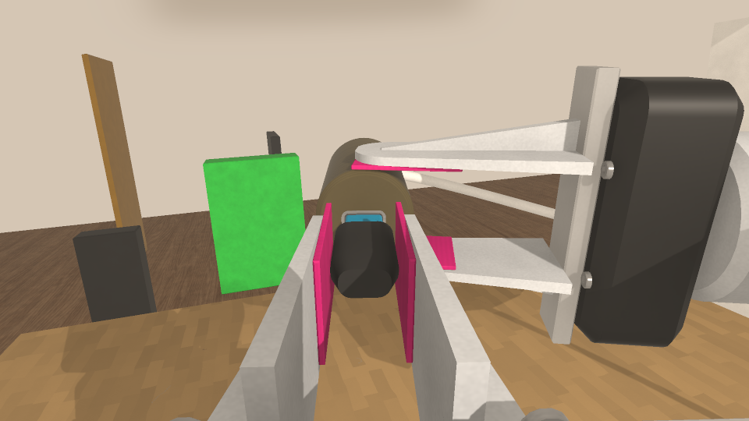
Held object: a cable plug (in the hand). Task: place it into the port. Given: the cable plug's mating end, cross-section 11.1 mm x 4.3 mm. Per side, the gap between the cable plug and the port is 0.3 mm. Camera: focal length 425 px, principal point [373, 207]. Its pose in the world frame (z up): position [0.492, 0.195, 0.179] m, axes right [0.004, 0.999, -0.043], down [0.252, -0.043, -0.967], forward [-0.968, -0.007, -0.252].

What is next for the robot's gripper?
It's lined up and straight, so slide it straight in.
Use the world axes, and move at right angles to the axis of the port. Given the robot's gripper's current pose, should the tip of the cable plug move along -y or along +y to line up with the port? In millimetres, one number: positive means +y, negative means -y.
0
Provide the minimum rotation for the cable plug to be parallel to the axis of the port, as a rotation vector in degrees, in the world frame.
[0, 0, 0]
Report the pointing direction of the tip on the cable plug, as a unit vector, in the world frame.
[-1.00, -0.02, 0.09]
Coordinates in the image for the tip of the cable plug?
[363, 221]
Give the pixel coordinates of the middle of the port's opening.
[363, 220]
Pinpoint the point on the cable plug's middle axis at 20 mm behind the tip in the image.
[364, 249]
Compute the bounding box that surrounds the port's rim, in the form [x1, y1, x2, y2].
[344, 213, 382, 228]
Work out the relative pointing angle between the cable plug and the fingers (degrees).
0
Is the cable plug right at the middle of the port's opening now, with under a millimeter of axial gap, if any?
yes
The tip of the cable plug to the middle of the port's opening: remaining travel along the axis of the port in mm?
0 mm
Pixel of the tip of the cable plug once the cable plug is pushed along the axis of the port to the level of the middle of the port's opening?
[363, 220]
